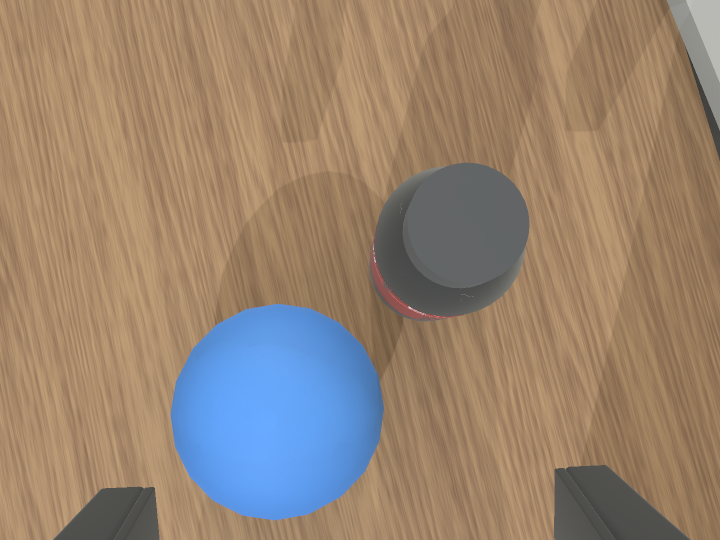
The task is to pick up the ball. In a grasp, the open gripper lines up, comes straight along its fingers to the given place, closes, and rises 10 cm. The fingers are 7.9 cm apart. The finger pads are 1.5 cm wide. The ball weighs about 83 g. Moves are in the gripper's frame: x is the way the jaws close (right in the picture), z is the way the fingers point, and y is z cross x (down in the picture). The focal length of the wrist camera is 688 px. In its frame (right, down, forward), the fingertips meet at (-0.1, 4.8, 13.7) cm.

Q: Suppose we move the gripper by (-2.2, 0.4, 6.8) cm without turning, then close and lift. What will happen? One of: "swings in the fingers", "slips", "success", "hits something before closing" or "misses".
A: success

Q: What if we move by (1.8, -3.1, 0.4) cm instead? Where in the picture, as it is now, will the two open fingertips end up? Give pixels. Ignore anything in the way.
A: (242, 361) and (639, 344)
